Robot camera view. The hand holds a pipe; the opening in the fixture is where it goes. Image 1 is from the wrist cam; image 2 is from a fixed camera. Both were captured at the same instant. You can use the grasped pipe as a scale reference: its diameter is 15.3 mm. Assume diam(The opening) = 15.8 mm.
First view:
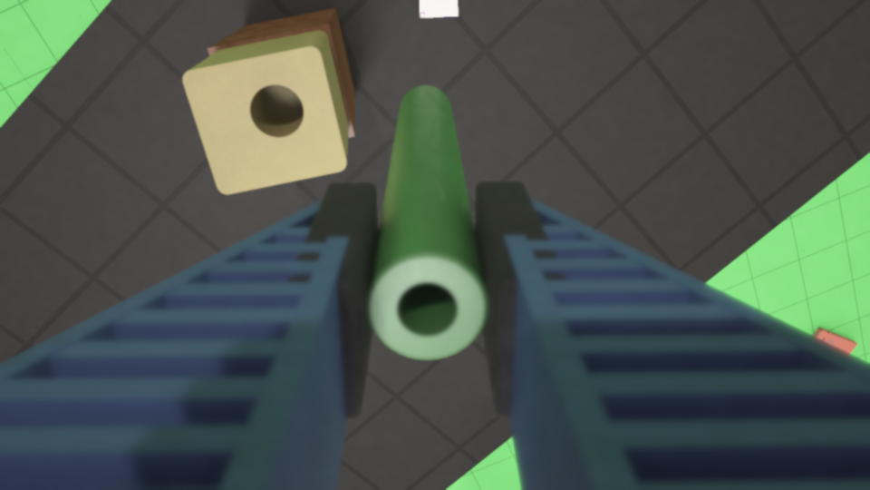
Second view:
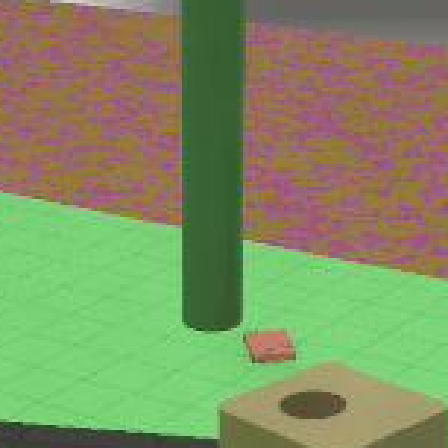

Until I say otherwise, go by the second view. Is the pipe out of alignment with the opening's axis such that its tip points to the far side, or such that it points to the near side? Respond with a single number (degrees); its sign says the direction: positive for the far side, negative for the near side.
5
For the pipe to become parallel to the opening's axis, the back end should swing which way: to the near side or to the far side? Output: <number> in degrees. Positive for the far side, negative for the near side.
5
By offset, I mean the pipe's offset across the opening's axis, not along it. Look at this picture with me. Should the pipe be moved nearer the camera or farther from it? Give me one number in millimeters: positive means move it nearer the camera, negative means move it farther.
+36.9 mm
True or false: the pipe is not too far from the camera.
False
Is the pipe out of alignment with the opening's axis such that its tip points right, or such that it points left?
left
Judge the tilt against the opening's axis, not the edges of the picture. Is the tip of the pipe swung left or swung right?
It's swung left.
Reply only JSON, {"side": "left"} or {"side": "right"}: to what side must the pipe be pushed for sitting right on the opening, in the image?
{"side": "right"}
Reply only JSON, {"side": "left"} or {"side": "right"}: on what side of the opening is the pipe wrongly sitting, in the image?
{"side": "left"}
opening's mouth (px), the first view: [277, 111]
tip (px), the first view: [425, 111]
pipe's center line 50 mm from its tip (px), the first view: [425, 157]
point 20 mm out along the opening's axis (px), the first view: [268, 126]
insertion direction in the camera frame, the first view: [-0.10, -0.39, 0.92]
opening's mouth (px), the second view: [312, 404]
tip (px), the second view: [211, 318]
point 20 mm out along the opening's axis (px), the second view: [311, 324]
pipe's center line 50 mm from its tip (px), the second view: [212, 130]
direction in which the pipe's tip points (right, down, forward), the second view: [-0.02, 0.92, 0.39]
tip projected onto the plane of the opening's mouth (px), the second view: [213, 347]
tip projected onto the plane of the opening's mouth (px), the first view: [423, 106]
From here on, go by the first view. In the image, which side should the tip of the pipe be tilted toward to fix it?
Left
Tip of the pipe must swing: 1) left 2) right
1
